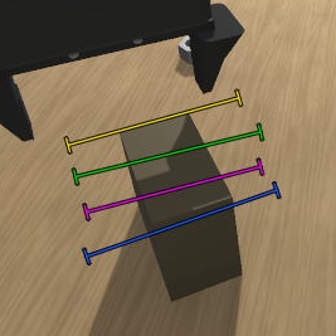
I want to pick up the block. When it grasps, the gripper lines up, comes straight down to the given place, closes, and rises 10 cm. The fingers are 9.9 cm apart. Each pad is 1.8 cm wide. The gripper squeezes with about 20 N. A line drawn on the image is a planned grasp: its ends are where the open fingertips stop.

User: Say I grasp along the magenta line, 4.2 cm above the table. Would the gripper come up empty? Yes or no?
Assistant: No
